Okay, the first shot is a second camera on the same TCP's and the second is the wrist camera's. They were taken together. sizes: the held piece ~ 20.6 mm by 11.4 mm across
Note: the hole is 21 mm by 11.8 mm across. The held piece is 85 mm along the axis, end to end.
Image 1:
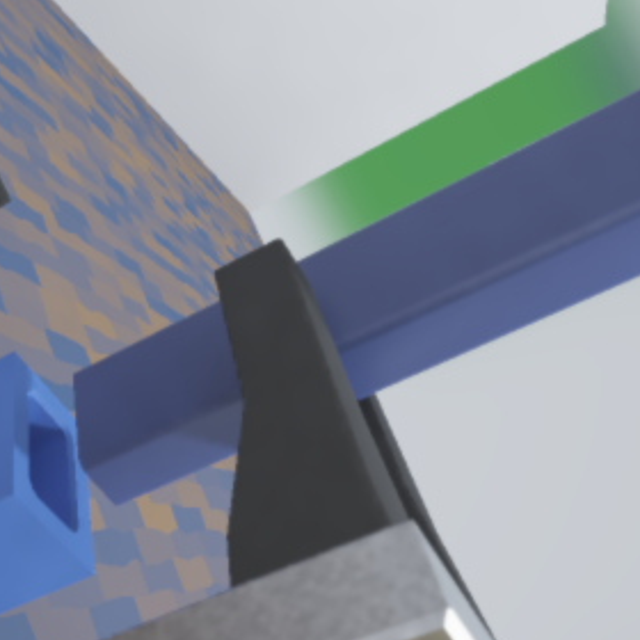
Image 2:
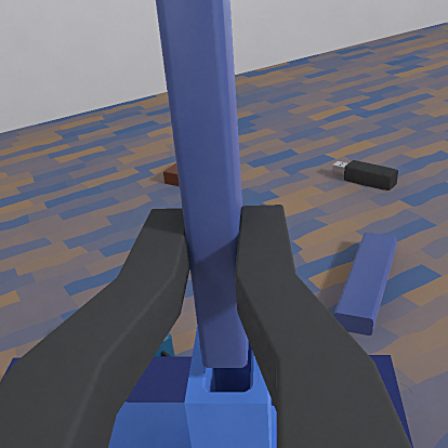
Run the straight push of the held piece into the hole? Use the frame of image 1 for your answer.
Yes. It's lined up and straight, so push it straight in.
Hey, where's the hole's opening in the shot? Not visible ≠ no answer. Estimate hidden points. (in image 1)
(52, 457)
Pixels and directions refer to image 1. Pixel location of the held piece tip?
(95, 437)
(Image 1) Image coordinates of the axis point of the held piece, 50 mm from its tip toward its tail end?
(416, 285)
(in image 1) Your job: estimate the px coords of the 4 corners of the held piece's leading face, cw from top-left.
(72, 368), (110, 412), (120, 511), (78, 466)
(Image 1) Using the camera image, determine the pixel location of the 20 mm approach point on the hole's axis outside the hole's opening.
(167, 403)
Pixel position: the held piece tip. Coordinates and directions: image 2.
(226, 340)
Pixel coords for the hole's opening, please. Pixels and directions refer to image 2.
(229, 361)
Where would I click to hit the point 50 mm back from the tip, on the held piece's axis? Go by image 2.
(210, 163)
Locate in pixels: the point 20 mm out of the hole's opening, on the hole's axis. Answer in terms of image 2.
(223, 303)
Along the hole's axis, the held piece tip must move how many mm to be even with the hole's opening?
7.8 mm
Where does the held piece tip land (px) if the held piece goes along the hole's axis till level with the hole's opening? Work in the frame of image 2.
(228, 362)
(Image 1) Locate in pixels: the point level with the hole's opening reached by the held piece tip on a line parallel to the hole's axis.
(52, 457)
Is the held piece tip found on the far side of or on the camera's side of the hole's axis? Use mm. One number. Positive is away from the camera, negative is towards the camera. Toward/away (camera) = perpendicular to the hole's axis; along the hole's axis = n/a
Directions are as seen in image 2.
-0.1
